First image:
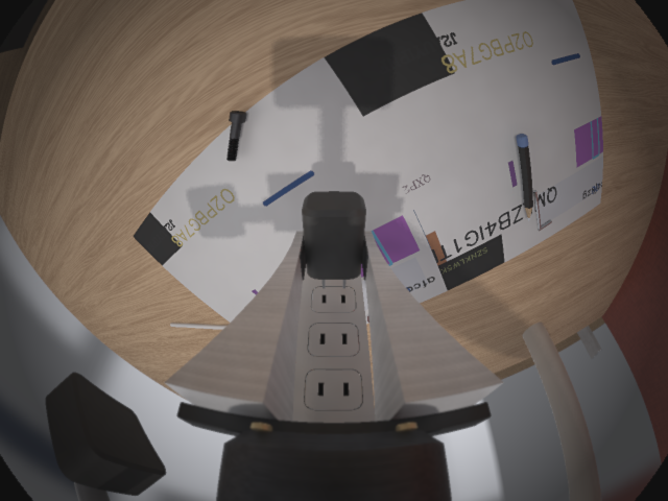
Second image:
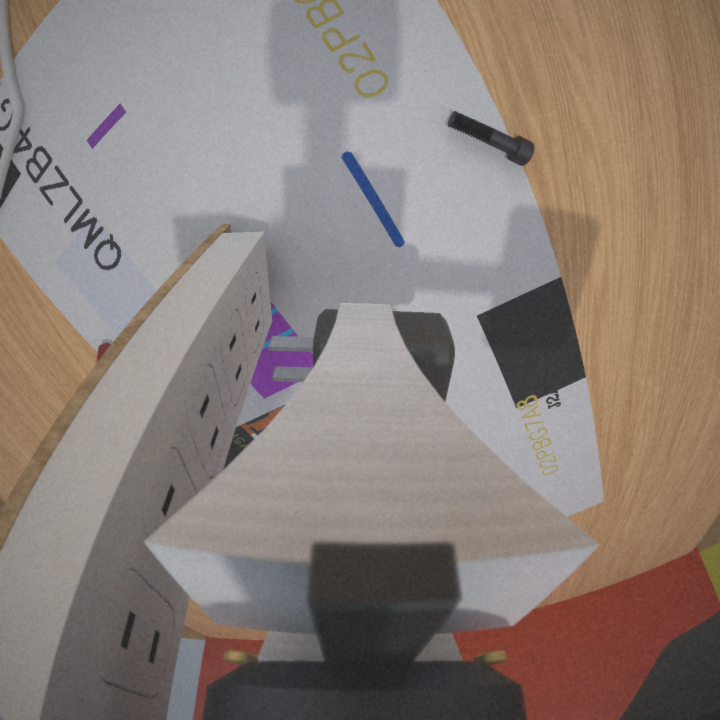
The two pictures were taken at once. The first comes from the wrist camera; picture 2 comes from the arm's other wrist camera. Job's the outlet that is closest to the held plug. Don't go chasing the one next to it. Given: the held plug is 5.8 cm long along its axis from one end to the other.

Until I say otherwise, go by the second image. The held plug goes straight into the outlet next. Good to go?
Yes. It's lined up and straight, so push it straight in.
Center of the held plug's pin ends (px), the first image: (334, 285)
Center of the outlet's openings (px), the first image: (333, 299)
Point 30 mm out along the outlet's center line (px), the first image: (333, 264)
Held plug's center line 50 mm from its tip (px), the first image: (334, 214)
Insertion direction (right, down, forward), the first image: [0.00, 0.79, 0.61]
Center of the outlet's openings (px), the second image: (235, 357)
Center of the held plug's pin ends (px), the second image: (271, 358)
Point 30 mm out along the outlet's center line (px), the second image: (322, 359)
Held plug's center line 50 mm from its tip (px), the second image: (420, 362)
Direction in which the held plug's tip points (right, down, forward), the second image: [-1.00, -0.03, -0.02]
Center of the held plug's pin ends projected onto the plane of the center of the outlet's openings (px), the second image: (235, 358)
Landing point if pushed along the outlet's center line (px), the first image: (334, 298)
